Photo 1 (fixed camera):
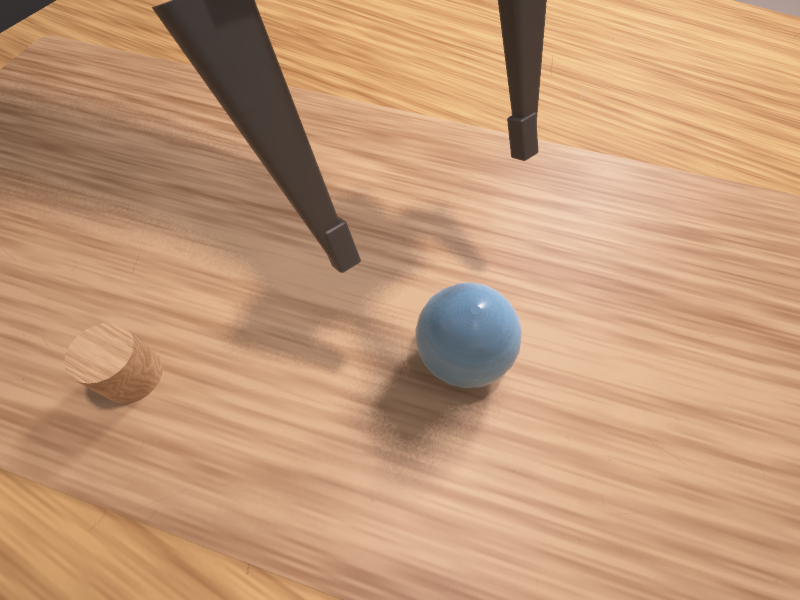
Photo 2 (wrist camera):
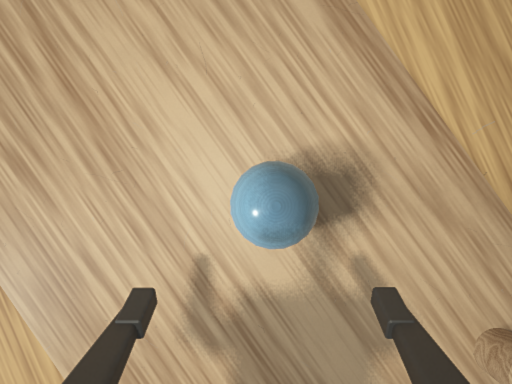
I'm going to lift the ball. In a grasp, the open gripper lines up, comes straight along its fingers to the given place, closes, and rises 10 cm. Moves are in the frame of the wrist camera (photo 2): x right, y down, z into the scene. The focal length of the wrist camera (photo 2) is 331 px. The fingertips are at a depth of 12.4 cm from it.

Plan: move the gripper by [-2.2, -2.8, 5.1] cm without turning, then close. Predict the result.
A finger hits the ball on the way in.
